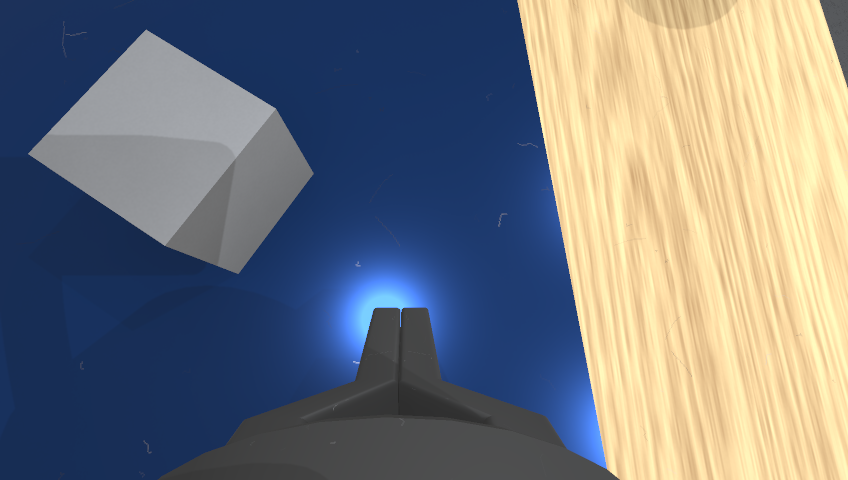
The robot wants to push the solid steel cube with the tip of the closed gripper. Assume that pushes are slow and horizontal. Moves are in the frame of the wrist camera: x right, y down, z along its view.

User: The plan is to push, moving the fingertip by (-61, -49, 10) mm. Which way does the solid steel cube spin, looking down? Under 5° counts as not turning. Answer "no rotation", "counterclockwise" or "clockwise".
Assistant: no rotation

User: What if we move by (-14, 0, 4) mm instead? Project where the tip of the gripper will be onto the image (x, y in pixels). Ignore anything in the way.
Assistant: (351, 333)

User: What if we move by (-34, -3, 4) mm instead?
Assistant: (279, 324)

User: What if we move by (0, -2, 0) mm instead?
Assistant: (401, 330)

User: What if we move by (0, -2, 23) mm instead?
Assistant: (405, 313)

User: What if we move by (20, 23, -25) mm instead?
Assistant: (490, 475)
